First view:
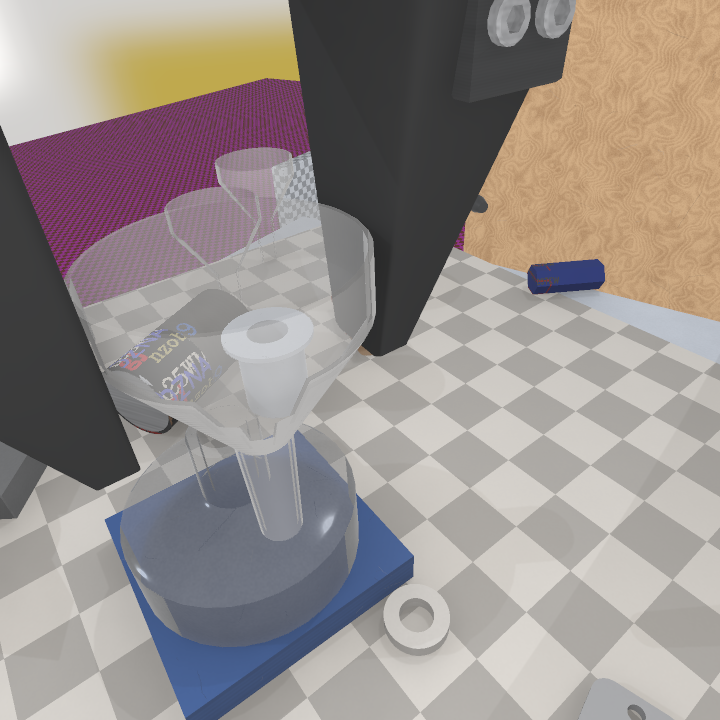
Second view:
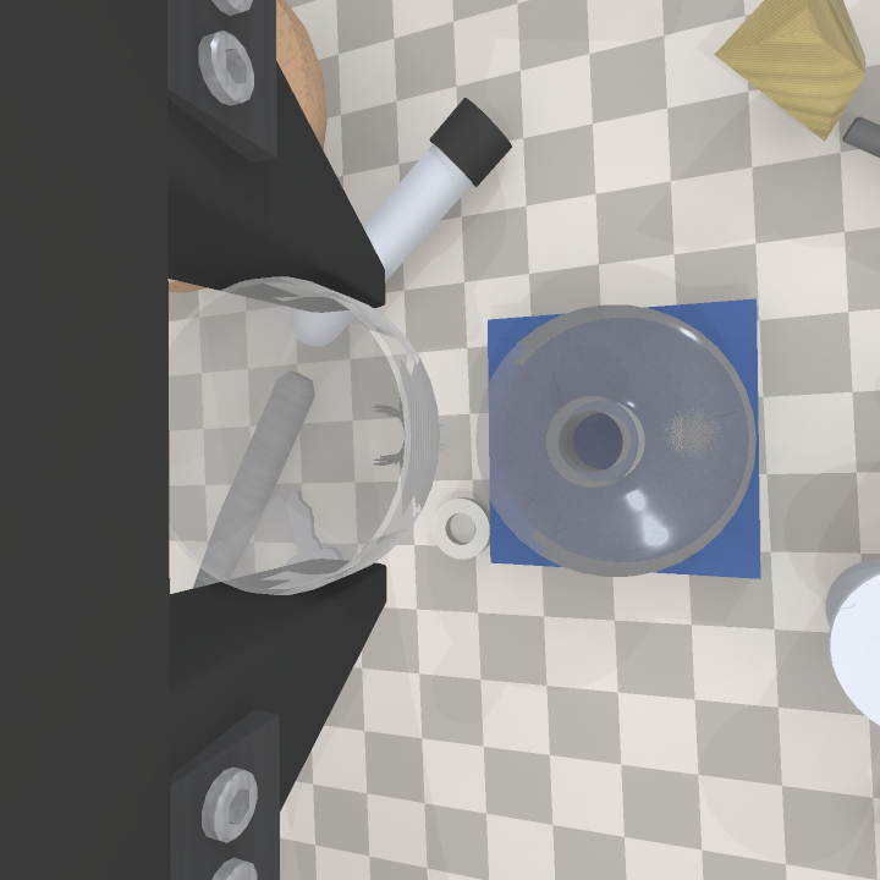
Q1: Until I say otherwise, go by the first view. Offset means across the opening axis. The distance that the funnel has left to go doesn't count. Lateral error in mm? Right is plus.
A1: 8 mm

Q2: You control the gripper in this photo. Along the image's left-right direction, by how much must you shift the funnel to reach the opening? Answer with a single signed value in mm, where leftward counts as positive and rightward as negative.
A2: +8 mm

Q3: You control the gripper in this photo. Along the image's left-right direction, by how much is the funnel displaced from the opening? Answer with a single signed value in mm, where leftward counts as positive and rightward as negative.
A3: -8 mm

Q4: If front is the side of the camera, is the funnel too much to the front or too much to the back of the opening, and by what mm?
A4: Too much to the front, 33 mm.

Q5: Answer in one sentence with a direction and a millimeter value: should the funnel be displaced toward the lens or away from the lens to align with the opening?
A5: It should be displaced 33 mm away from the lens.

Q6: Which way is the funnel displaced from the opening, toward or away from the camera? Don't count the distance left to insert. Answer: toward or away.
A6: toward
